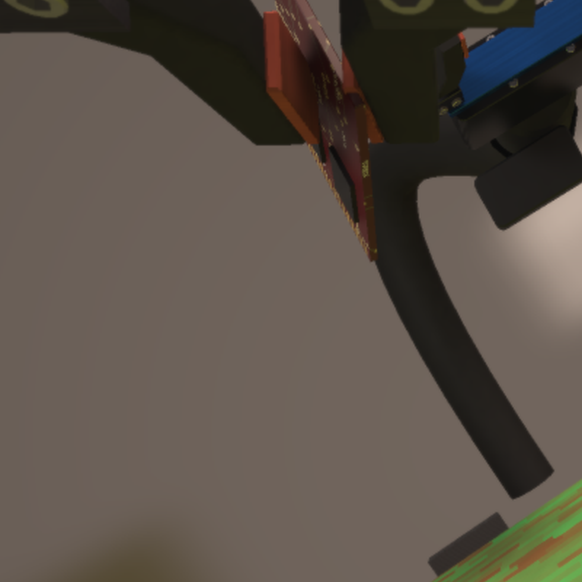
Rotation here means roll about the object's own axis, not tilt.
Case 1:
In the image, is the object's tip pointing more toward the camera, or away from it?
away

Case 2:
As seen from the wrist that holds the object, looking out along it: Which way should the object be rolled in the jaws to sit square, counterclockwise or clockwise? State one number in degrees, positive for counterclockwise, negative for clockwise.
-28

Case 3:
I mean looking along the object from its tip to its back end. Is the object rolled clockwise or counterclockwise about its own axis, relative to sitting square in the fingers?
clockwise

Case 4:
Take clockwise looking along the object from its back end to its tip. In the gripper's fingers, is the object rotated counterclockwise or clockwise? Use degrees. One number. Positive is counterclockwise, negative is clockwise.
+28

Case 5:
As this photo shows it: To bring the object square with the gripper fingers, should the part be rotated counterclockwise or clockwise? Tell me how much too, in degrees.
clockwise, 28°
